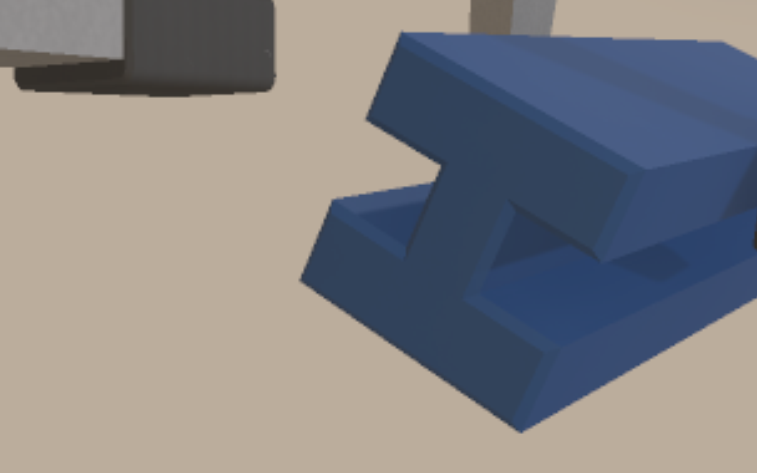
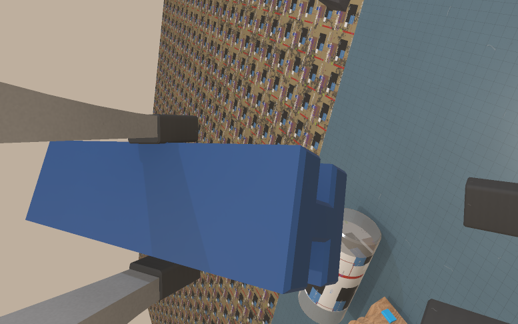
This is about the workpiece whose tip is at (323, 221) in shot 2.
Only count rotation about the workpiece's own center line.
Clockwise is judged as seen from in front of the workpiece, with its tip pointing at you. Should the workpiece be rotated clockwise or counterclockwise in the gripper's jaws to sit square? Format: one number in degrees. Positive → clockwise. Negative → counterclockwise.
-17

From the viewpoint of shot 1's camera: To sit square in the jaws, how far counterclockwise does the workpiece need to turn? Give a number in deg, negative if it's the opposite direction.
+17
